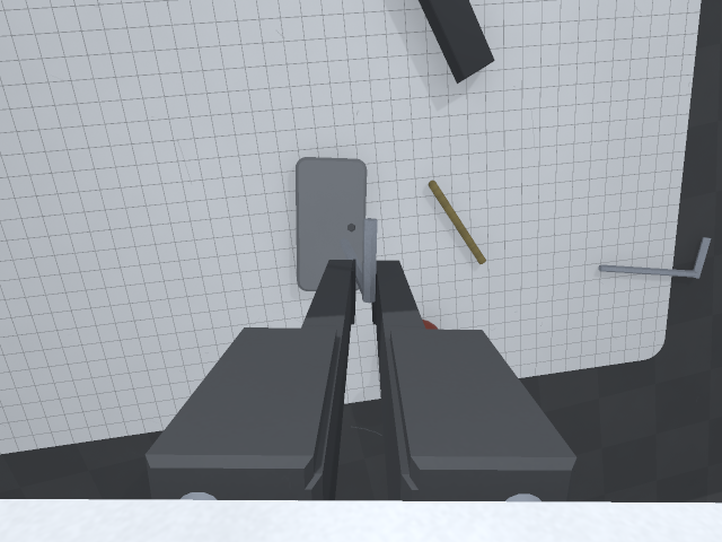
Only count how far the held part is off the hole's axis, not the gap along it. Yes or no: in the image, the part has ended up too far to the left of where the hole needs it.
Yes
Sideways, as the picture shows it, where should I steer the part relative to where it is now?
Further right
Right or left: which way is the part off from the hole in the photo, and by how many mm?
Left, 7.0 mm
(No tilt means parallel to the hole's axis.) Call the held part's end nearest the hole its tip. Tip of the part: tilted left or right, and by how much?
Left by 3°
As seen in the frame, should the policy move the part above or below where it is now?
Above
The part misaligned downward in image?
Yes
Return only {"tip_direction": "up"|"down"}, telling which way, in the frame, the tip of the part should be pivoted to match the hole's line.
{"tip_direction": "down"}
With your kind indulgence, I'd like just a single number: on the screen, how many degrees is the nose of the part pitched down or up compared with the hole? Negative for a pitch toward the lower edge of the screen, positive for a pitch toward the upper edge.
+5°
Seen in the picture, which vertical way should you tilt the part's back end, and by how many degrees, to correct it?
Up, 5°
